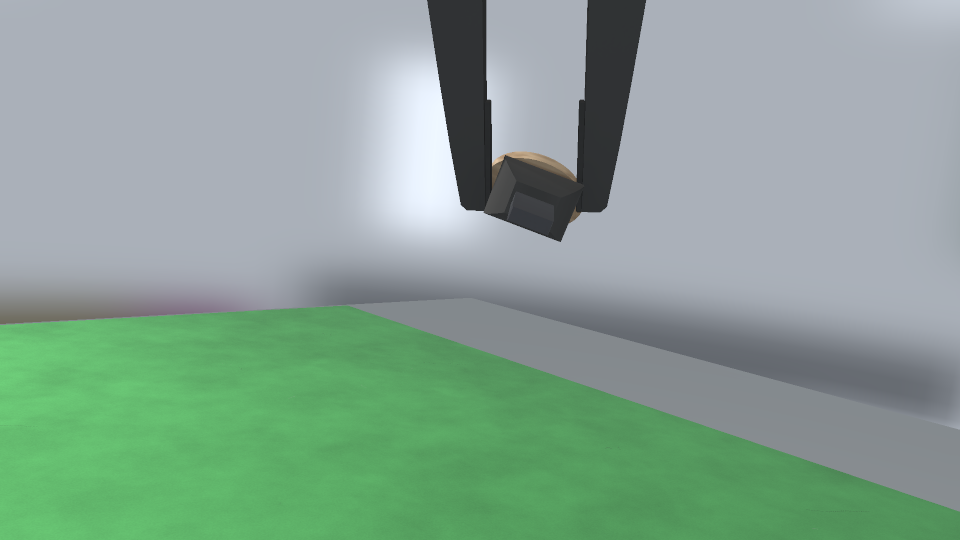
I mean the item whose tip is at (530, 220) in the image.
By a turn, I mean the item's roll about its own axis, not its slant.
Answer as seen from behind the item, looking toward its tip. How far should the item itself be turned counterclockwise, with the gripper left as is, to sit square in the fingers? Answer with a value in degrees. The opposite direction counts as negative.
-21
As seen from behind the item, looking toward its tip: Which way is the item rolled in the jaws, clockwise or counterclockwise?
Counterclockwise
